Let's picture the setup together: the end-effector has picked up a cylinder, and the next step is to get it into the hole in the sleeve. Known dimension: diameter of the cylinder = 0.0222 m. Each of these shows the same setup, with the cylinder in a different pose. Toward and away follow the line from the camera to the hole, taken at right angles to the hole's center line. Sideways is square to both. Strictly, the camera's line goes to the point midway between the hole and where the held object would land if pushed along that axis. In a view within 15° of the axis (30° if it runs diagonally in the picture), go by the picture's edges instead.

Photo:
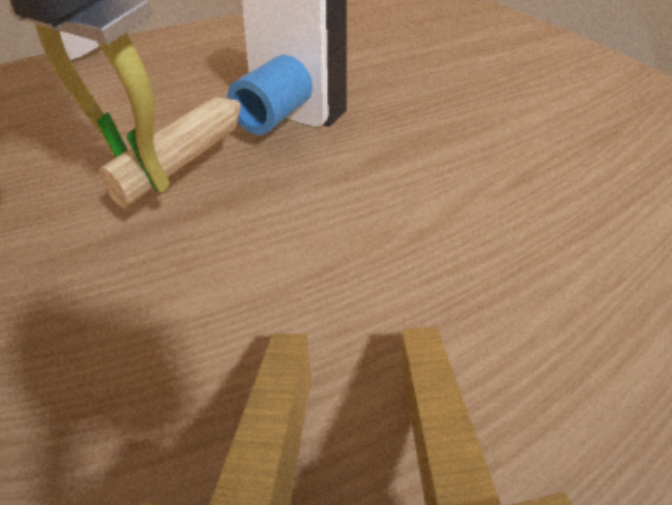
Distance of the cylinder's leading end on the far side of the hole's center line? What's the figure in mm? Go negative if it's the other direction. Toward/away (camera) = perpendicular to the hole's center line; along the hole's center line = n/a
2
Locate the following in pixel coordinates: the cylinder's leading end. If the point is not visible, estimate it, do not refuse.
x=237, y=105
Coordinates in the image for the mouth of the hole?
x=249, y=107

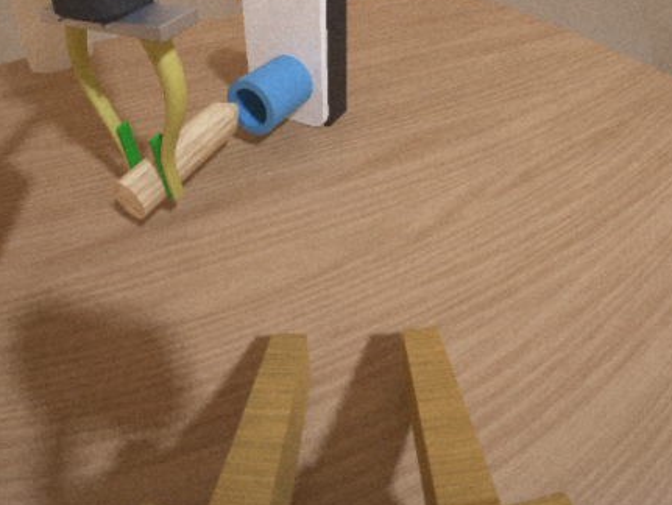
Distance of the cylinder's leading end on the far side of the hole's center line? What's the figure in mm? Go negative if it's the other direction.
11
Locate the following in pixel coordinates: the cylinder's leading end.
x=234, y=107
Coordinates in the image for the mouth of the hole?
x=249, y=107

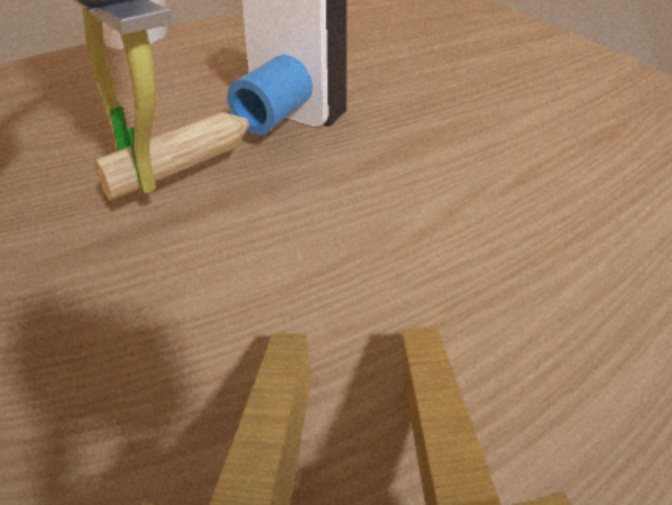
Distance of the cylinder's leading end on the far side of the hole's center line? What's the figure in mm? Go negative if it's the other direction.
6
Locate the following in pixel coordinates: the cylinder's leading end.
x=245, y=123
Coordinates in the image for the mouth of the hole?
x=249, y=107

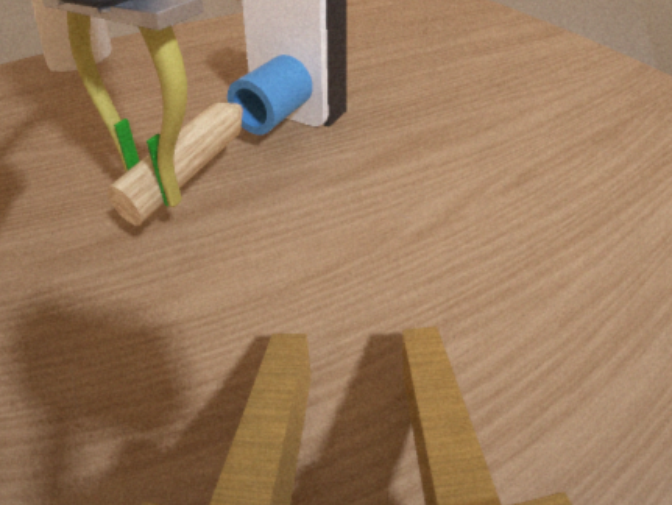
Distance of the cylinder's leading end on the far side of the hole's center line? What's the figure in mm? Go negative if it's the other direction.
-2
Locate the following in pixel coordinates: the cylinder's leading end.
x=238, y=108
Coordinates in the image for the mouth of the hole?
x=249, y=107

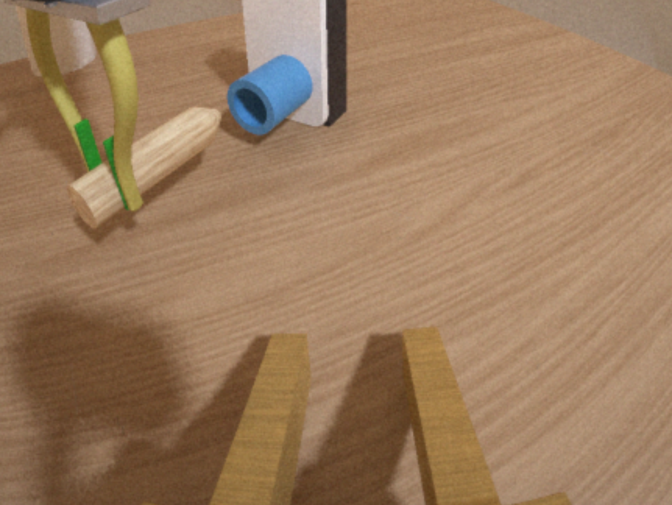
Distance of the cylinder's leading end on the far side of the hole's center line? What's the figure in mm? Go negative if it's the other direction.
-4
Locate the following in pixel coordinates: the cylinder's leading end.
x=217, y=114
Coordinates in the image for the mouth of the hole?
x=249, y=107

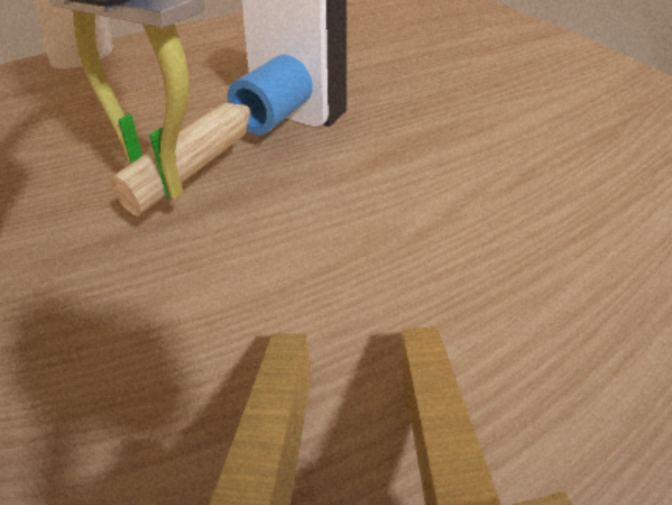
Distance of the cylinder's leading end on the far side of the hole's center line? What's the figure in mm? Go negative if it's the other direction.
0
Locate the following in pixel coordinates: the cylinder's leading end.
x=246, y=110
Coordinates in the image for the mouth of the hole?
x=249, y=107

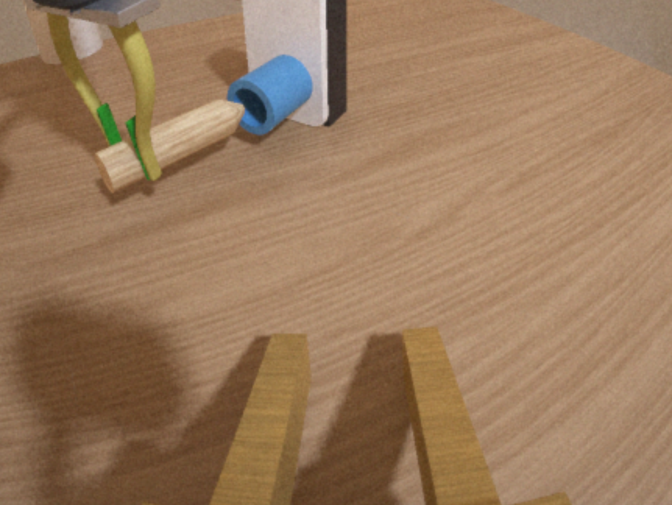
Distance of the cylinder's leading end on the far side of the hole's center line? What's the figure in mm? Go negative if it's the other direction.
6
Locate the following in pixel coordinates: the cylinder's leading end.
x=241, y=108
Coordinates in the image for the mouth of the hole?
x=249, y=107

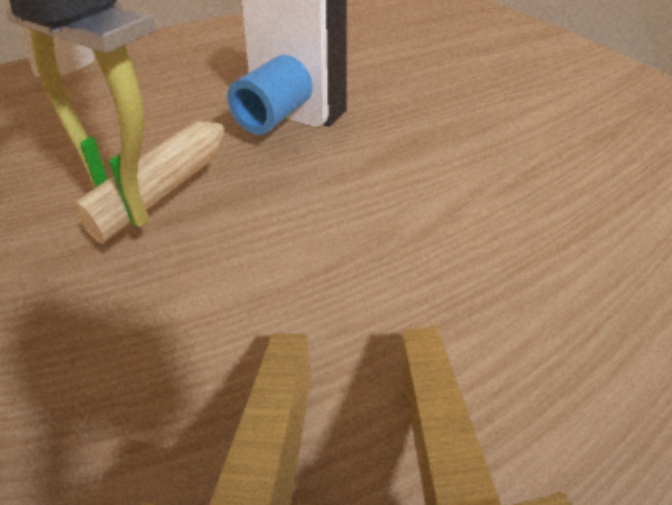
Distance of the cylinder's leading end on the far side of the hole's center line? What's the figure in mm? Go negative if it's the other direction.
0
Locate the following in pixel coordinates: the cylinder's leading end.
x=220, y=128
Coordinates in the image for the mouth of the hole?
x=249, y=107
